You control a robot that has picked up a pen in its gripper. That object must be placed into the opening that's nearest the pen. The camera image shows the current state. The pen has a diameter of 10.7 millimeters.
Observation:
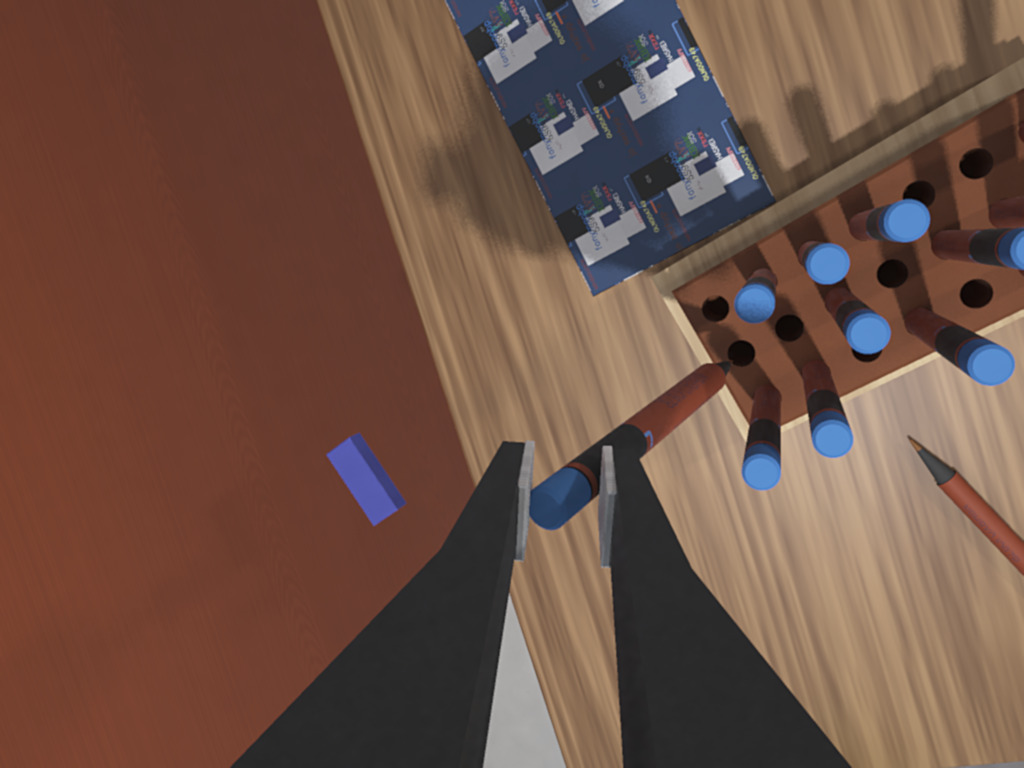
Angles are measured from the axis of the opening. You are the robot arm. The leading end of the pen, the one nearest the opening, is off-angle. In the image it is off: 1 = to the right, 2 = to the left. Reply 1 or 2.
1

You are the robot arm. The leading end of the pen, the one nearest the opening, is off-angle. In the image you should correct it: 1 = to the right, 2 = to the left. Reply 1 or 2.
2

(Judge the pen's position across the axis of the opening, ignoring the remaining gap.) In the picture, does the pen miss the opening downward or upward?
It misses upward in the picture.

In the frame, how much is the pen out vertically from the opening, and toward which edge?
2.1 mm, toward the top edge

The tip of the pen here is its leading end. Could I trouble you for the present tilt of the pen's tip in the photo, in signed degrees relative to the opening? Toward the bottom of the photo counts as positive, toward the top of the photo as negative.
-6°

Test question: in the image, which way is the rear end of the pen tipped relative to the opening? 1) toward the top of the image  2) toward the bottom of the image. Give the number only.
2

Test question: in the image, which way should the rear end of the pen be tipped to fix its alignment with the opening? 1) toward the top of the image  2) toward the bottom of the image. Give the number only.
1

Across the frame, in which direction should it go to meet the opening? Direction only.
right
